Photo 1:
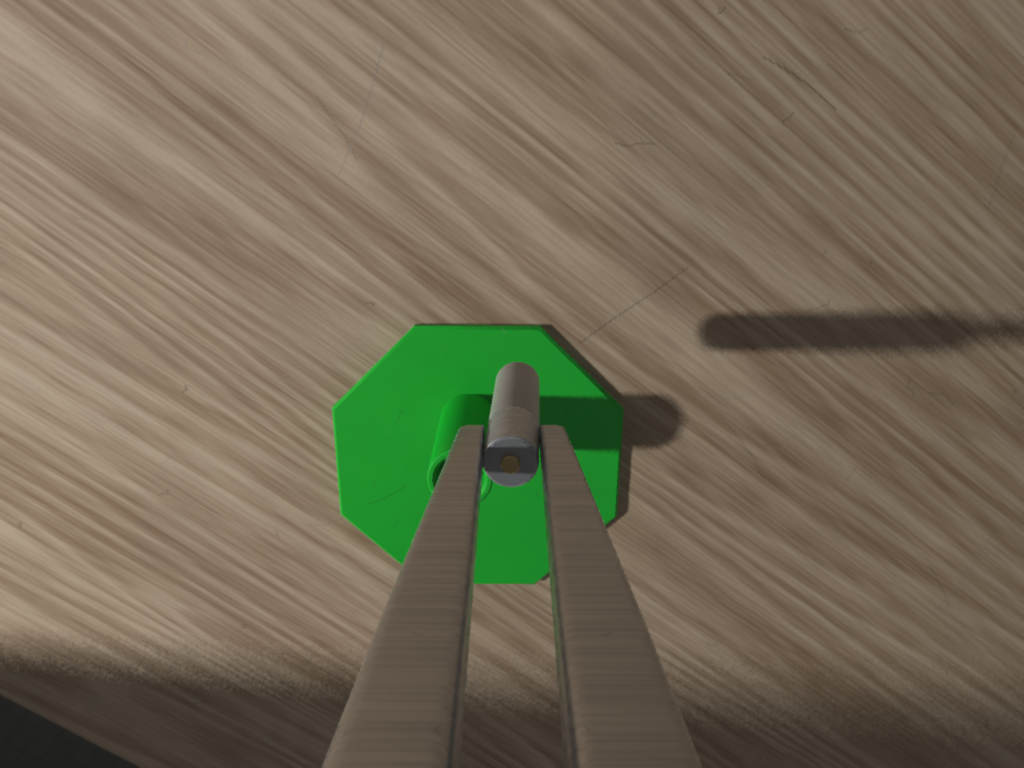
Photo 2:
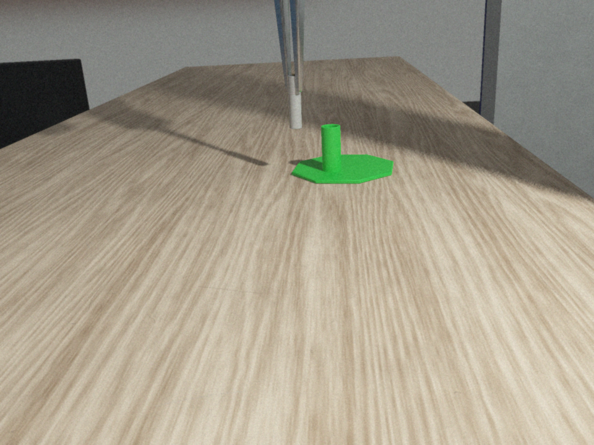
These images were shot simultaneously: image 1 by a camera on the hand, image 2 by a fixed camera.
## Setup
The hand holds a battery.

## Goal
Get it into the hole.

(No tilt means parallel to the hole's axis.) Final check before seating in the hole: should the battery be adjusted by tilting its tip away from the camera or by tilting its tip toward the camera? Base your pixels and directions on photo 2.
It should be adjusted by tilting its tip 2° toward the camera.

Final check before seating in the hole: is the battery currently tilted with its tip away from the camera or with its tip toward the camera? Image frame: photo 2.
It is tilted with its tip 2° away from the camera.

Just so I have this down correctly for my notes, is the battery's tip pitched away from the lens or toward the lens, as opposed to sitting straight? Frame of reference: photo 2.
Away

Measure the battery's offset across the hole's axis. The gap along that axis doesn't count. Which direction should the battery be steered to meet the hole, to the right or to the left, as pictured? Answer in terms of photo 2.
It should be steered to the right.

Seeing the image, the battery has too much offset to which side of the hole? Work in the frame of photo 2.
The left

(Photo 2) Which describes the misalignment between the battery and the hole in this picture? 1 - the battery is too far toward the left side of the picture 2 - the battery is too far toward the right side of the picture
1

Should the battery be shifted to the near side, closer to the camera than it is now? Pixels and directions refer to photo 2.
No

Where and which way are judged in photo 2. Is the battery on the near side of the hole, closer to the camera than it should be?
Yes
